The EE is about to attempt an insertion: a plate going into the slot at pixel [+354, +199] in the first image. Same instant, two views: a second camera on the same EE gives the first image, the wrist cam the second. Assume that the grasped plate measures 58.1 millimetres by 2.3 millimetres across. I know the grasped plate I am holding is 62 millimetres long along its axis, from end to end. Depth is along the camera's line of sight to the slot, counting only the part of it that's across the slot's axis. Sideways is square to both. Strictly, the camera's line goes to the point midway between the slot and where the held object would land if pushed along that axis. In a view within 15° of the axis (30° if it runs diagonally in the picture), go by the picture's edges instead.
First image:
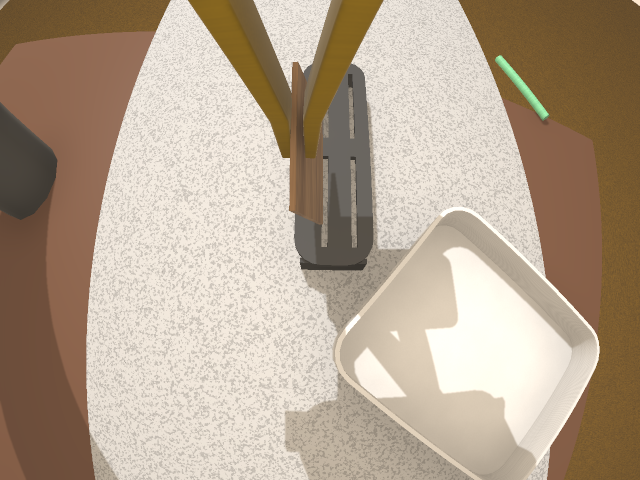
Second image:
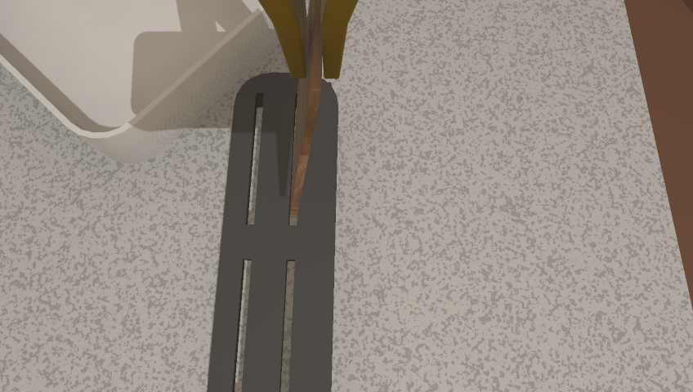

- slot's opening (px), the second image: (255, 156)
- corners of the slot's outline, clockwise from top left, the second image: (256, 93), (263, 93), (253, 224), (245, 224)
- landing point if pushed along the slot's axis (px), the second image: (302, 170)
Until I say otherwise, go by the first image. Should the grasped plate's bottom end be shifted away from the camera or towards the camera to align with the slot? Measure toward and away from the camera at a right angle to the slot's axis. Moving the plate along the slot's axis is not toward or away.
towards
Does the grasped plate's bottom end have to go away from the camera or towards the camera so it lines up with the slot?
towards
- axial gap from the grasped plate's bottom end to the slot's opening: 25.1 mm
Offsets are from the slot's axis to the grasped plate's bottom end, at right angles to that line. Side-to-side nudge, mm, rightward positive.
20.9 mm
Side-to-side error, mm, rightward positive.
-20.9 mm
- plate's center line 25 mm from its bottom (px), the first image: (312, 157)
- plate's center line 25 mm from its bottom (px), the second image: (304, 102)
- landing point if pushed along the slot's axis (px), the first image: (320, 189)
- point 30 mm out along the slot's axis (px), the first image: (360, 176)
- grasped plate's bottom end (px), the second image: (297, 148)
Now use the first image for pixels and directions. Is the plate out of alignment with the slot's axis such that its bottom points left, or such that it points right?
right
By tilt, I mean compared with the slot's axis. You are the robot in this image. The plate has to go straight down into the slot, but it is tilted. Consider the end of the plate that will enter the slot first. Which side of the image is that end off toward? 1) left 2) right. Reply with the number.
2
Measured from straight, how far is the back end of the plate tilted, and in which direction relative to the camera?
15.8°, toward the camera
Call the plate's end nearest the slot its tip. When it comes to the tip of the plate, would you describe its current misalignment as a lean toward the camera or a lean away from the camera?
Away
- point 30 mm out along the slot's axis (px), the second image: (240, 126)
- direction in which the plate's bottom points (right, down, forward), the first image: [0.16, 0.03, 0.99]
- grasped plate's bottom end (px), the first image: (320, 170)
